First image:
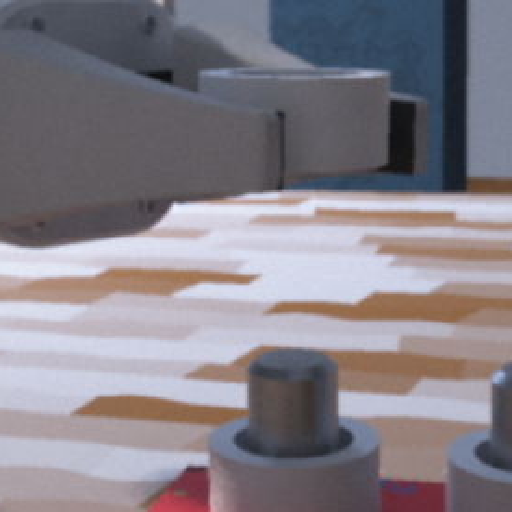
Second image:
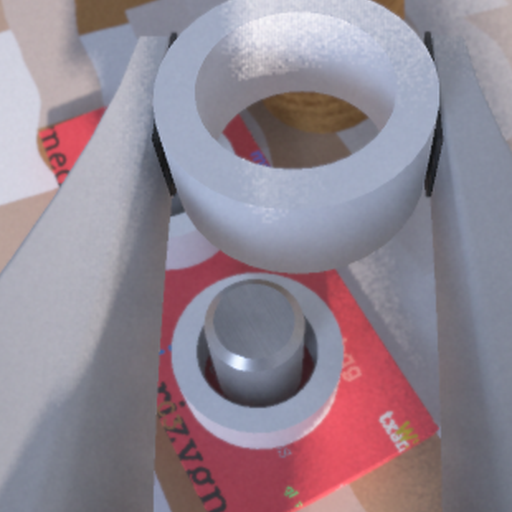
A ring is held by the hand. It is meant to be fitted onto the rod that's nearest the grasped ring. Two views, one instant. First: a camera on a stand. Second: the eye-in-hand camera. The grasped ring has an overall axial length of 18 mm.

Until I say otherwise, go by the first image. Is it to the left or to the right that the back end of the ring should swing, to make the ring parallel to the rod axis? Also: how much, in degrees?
2.2° left
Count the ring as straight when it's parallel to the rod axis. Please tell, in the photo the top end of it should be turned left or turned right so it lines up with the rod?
left
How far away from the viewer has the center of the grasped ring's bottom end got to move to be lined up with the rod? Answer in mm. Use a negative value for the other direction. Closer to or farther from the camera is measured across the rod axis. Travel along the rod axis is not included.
11.9
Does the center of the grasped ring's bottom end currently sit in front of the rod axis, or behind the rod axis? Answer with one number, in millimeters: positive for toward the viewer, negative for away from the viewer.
11.9
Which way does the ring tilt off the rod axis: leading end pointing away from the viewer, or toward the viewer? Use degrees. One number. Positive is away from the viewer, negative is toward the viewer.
-2.1
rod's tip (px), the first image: (291, 358)
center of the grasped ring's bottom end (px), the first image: (292, 162)
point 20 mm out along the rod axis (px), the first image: (289, 269)
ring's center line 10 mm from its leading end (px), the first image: (293, 113)
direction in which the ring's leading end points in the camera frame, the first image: [0.00, 0.98, 0.22]
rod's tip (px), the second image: (254, 320)
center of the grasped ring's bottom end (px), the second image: (300, 160)
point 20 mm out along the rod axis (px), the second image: (249, 279)
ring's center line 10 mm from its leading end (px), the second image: (297, 120)
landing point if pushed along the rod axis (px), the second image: (295, 281)
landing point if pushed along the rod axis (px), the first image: (296, 374)
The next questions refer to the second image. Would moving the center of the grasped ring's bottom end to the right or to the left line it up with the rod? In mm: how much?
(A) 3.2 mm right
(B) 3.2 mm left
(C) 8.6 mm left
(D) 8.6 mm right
C
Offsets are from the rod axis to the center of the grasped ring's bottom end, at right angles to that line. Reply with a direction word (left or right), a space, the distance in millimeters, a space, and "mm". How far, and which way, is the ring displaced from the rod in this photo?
right 8.6 mm
